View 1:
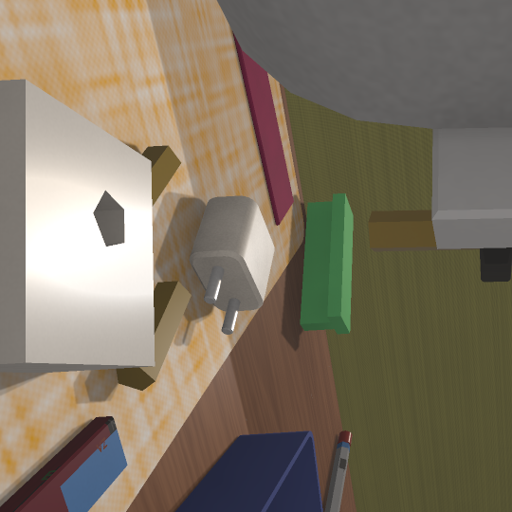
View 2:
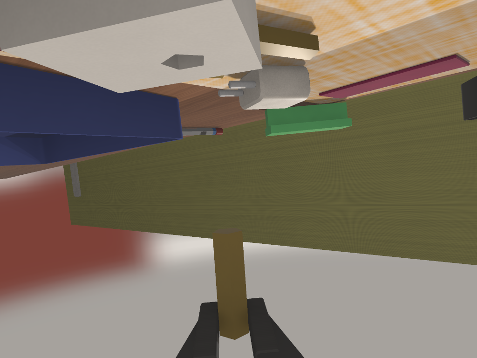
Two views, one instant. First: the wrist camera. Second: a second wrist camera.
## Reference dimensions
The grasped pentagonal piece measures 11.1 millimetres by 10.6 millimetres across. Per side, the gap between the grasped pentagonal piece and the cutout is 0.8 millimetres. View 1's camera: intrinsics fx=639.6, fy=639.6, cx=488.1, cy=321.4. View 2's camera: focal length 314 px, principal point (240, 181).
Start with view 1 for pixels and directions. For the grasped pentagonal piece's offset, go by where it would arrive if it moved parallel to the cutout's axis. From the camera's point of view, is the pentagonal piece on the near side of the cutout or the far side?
The far side.
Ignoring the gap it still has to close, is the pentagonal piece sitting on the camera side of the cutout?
No
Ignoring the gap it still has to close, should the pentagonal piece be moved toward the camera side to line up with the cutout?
Yes
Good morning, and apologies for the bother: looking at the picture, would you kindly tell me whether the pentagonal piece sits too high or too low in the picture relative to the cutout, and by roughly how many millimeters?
Too low, by 6.5 mm
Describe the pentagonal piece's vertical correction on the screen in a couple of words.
Move it up
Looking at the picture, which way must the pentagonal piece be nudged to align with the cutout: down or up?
Up
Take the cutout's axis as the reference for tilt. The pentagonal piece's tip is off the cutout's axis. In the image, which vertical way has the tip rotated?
Up
